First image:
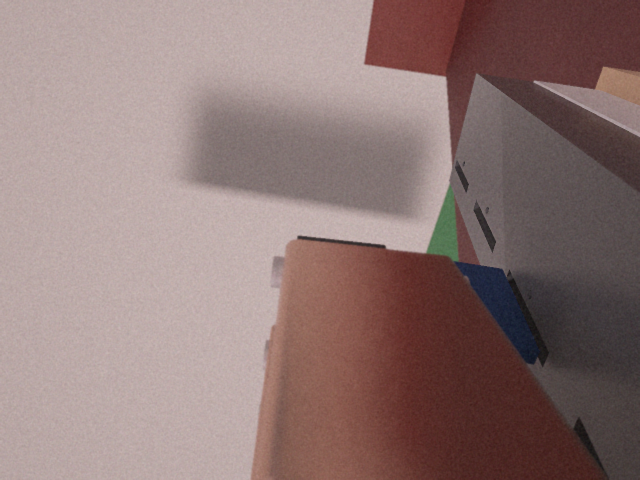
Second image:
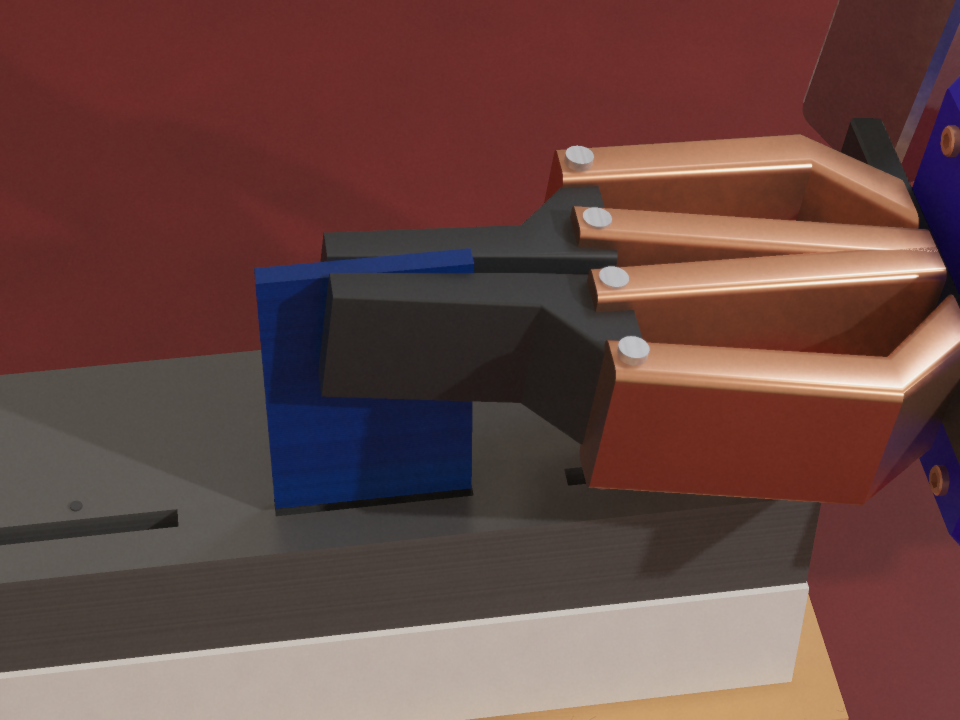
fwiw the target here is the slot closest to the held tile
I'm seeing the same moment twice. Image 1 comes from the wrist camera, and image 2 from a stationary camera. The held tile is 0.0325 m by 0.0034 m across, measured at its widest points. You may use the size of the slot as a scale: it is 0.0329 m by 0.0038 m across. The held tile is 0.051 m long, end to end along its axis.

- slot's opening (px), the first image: (523, 312)
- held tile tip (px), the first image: (517, 310)
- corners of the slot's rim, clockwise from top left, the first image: (509, 269), (549, 352), (542, 368), (504, 281)
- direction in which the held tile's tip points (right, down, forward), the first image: [0.99, 0.16, -0.04]
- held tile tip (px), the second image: (372, 491)
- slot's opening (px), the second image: (374, 497)
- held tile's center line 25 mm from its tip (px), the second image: (368, 386)
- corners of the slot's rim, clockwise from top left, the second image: (273, 499), (470, 478), (473, 495), (275, 516)
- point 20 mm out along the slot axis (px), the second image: (370, 414)
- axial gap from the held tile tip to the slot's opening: 1.5 mm
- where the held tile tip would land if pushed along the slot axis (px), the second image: (373, 497)
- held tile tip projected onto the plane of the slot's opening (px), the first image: (523, 311)
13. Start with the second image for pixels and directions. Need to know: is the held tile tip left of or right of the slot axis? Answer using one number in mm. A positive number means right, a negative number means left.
-0.2
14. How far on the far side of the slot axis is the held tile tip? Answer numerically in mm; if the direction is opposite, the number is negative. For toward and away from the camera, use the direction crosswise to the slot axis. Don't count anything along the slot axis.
0.0
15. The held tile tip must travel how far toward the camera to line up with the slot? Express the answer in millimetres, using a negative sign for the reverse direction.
0.0
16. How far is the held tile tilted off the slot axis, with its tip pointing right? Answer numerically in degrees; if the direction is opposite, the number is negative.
0.0
